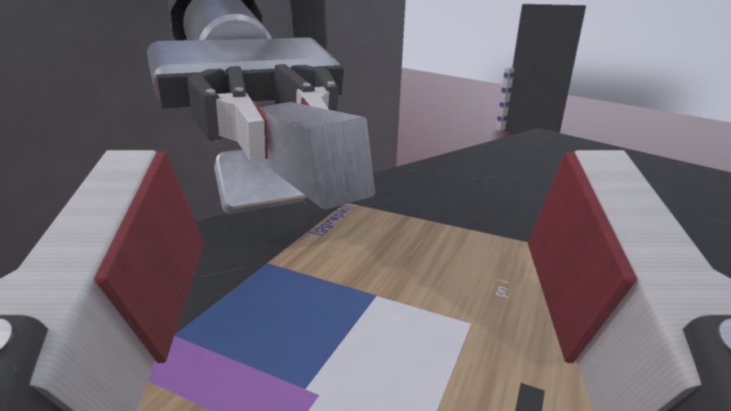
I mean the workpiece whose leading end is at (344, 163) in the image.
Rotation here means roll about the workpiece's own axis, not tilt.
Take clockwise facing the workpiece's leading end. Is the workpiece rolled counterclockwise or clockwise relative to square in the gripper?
Counterclockwise
